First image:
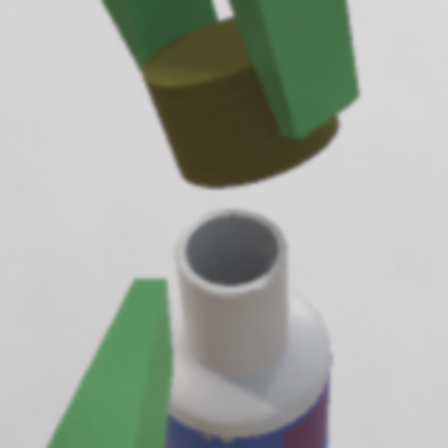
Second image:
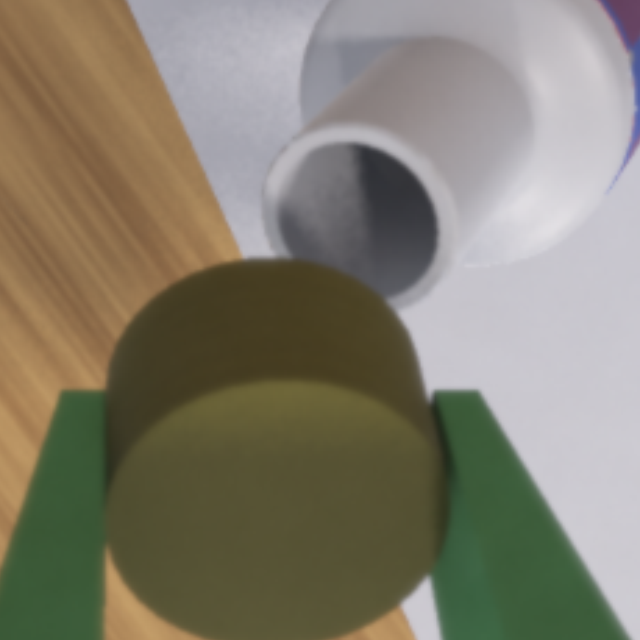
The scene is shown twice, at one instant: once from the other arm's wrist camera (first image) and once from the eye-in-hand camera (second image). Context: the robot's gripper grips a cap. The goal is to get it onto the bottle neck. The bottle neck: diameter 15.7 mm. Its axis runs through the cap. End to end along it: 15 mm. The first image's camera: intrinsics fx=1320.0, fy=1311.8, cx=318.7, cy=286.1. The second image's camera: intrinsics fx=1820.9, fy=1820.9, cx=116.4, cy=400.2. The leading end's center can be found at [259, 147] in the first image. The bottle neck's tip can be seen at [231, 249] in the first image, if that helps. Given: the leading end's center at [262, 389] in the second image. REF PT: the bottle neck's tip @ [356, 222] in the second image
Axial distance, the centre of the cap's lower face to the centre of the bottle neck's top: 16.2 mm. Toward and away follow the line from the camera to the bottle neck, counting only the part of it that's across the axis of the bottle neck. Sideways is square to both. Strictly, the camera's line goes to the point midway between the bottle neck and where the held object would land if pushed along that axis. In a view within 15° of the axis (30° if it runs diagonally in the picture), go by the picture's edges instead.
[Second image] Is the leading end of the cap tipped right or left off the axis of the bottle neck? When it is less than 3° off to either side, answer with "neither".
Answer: left
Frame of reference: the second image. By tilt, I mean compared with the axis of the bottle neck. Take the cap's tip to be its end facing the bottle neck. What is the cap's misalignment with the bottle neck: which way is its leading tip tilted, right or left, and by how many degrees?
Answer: Left, 25 degrees
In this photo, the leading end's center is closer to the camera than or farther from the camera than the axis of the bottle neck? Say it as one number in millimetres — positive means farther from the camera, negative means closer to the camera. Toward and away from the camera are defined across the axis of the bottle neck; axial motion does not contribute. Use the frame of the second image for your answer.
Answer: 5.1
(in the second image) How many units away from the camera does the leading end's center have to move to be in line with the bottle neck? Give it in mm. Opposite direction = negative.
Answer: -5.1
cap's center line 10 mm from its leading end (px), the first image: [235, 78]
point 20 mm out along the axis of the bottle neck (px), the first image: [225, 149]
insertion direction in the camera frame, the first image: [-0.01, 0.61, 0.79]
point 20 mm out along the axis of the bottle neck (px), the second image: [248, 342]
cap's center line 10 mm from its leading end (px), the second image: [272, 478]
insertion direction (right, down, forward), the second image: [0.46, -0.47, 0.75]
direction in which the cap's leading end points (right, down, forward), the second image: [0.00, -0.58, 0.81]
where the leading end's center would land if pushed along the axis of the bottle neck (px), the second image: [346, 290]
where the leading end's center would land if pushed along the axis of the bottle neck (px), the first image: [262, 227]
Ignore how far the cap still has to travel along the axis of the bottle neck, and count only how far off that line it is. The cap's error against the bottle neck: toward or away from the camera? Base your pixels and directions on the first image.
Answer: Away
